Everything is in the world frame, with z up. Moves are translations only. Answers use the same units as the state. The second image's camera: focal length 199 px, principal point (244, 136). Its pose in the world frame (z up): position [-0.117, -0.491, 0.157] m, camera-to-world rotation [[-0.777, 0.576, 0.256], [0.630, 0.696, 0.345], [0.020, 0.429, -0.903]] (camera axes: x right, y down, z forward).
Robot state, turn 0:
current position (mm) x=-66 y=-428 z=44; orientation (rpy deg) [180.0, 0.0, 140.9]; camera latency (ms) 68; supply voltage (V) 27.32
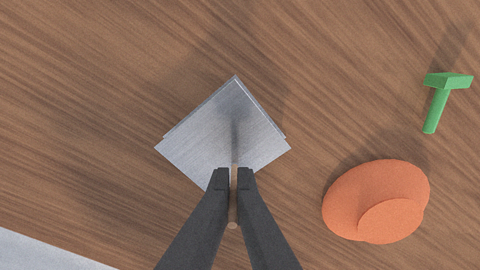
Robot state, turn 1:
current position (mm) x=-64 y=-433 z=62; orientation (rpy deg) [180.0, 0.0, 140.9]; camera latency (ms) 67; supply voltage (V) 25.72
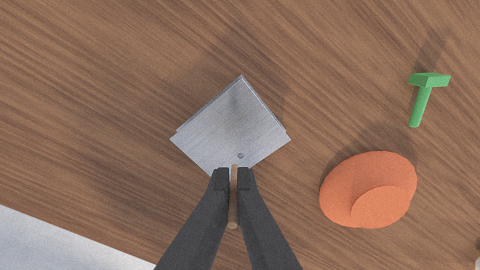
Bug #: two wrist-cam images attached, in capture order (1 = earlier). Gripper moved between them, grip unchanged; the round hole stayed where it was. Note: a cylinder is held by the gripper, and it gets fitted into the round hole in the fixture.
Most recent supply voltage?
25.72 V
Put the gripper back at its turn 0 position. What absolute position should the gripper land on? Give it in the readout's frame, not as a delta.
x=-66 y=-428 z=44
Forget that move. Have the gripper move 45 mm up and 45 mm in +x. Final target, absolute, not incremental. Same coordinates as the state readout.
x=-19 y=-433 z=107
